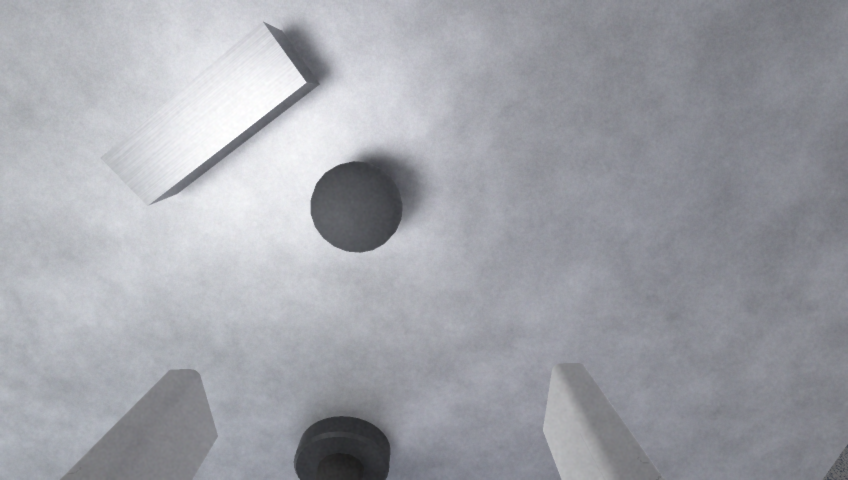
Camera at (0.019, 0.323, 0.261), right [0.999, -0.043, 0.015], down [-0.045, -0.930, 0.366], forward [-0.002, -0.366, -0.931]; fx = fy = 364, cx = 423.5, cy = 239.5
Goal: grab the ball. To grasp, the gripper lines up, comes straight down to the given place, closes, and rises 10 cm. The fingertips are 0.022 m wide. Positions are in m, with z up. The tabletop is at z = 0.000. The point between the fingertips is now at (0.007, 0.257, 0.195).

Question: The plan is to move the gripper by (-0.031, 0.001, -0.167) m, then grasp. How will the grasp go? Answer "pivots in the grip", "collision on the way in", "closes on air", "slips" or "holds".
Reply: holds

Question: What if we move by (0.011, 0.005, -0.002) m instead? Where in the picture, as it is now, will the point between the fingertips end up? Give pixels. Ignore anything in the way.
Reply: (426, 377)

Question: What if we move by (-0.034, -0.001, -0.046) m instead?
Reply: (296, 308)

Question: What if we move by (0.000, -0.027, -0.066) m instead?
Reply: (400, 331)

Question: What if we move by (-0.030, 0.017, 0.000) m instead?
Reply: (233, 351)

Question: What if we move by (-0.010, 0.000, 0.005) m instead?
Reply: (331, 423)

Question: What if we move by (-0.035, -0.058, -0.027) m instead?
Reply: (303, 471)
